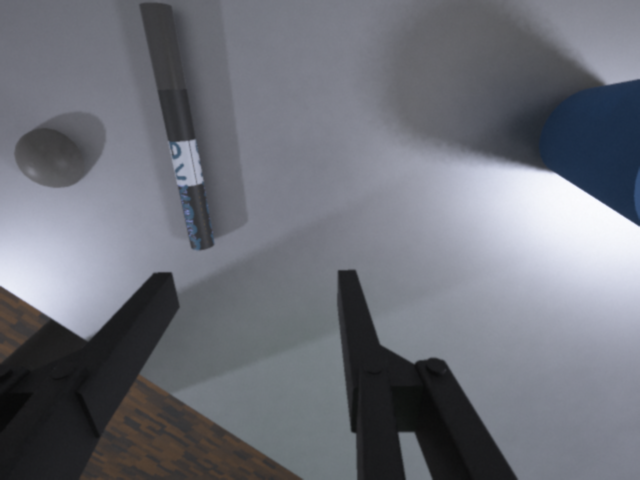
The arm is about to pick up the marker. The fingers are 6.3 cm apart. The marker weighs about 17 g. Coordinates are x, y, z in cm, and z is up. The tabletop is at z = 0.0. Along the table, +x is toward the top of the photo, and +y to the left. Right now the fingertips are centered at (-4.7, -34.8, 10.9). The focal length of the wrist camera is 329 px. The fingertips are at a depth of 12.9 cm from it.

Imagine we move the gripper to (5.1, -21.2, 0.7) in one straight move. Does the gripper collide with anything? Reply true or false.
false

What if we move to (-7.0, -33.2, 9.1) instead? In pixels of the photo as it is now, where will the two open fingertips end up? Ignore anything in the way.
(165, 310) and (299, 308)

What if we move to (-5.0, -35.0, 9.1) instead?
(198, 273) and (339, 271)

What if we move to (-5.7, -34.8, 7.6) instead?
(205, 269) and (332, 268)

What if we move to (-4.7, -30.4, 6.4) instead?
(123, 241) and (246, 240)
